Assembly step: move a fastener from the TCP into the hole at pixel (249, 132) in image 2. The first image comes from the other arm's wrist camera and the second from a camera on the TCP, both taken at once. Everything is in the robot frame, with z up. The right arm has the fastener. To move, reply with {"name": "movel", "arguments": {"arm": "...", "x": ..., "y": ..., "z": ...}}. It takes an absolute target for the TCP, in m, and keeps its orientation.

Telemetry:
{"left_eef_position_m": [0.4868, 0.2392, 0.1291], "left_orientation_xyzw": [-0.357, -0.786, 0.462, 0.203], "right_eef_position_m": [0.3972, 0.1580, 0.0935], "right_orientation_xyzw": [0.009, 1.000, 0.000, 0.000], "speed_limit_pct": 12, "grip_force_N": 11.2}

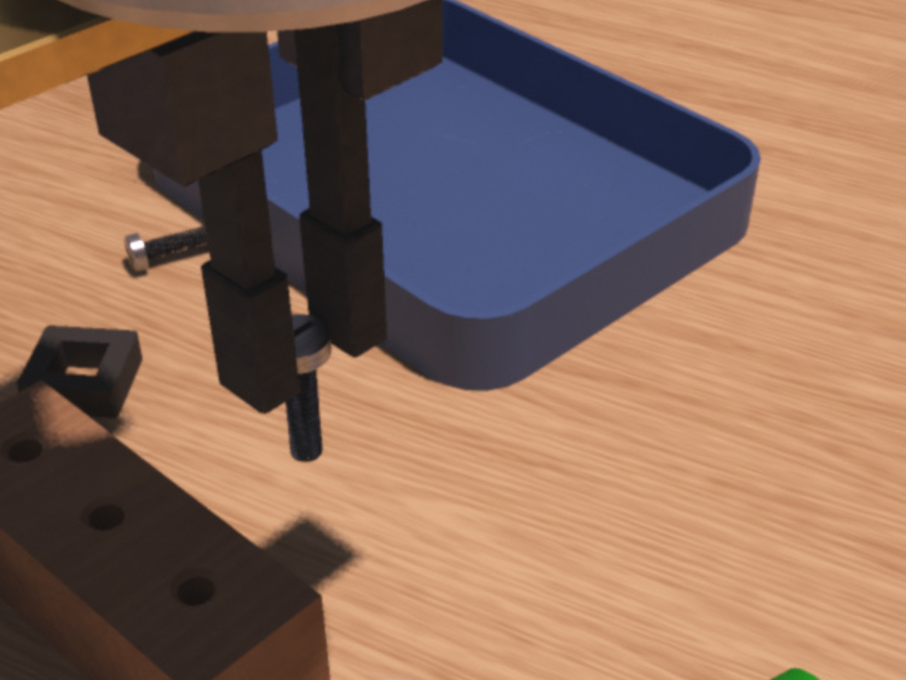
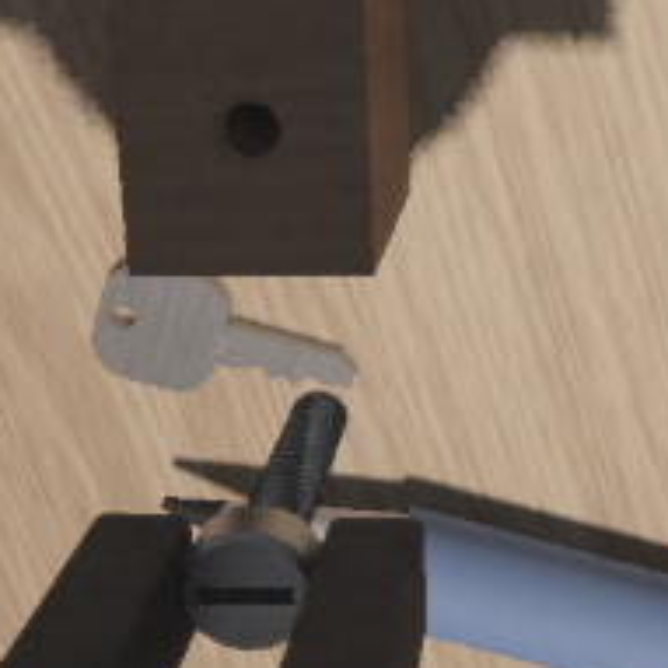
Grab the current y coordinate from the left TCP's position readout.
0.2392
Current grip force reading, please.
11.2 N
